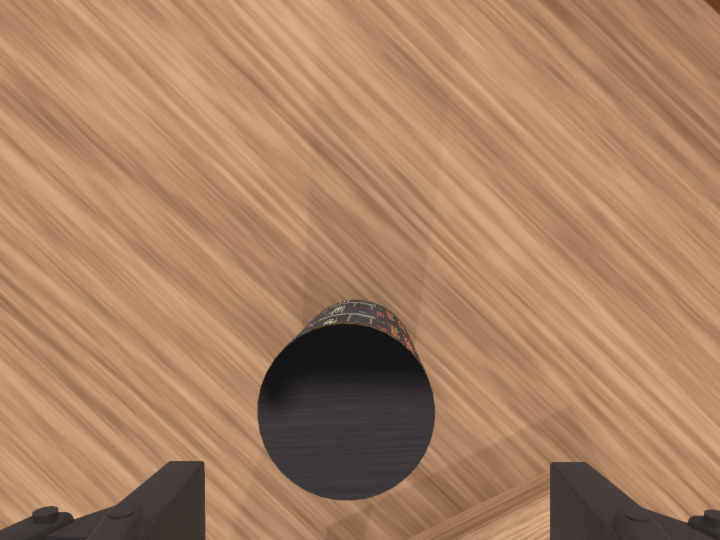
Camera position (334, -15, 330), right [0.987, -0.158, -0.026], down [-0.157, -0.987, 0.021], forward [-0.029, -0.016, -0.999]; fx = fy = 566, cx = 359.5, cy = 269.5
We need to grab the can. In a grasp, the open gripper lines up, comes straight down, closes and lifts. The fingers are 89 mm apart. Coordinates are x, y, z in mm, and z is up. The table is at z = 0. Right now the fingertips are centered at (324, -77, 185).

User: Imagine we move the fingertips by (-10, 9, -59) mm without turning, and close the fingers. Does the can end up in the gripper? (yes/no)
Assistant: no

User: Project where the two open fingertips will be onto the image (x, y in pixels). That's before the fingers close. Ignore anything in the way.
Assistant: (221, 412) and (467, 412)

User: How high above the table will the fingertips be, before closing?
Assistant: 127 mm
